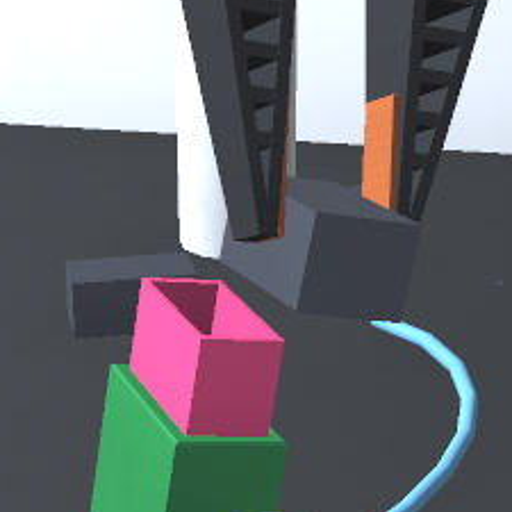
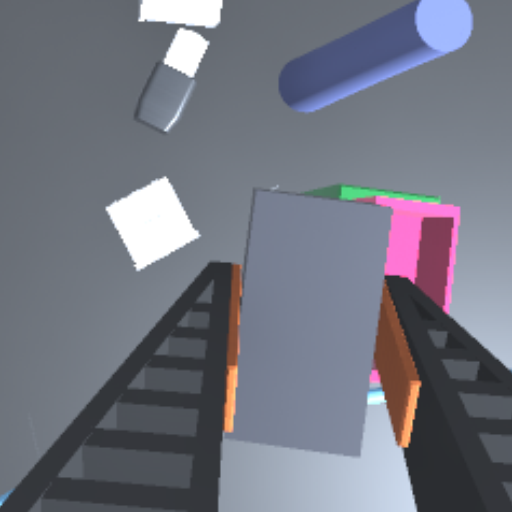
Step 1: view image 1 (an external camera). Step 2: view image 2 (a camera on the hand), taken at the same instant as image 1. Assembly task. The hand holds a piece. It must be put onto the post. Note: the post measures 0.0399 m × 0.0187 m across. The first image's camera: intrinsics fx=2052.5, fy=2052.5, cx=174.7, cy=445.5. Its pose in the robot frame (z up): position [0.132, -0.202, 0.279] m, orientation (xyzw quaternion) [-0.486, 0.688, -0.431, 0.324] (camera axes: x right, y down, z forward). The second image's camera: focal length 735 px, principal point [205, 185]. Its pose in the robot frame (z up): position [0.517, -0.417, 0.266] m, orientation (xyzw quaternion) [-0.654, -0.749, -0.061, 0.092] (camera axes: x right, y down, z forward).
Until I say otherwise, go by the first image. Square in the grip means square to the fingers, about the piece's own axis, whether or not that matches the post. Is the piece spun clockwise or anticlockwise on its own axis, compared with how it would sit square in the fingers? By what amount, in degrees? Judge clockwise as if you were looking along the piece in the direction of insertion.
3° clockwise
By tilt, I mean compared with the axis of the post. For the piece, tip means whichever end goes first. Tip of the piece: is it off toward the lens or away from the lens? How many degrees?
Toward the lens, 6°
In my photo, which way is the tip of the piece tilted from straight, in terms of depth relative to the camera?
Toward the camera
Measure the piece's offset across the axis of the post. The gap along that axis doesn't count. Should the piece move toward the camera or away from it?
toward
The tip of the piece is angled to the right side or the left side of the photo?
It is angled to the left side.
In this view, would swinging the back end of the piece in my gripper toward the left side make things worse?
No
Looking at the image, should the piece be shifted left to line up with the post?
Yes
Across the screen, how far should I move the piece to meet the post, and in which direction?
20.1 mm to the left
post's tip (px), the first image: [210, 308]
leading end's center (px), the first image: [306, 291]
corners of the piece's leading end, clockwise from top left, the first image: [218, 261], [315, 272], [400, 323], [295, 312]
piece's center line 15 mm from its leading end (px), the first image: [320, 225]
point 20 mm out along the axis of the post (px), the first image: [224, 219]
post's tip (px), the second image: [408, 292]
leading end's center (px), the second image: [298, 302]
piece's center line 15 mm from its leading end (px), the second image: [304, 316]
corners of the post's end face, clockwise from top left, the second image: [376, 195], [460, 206], [440, 389], [354, 379]
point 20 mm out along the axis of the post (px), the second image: [442, 302]
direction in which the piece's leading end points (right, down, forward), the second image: [0.04, -0.02, 1.00]
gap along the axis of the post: 2.9 mm
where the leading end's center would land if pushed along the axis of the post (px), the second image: [295, 301]
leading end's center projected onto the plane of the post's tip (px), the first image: [304, 303]
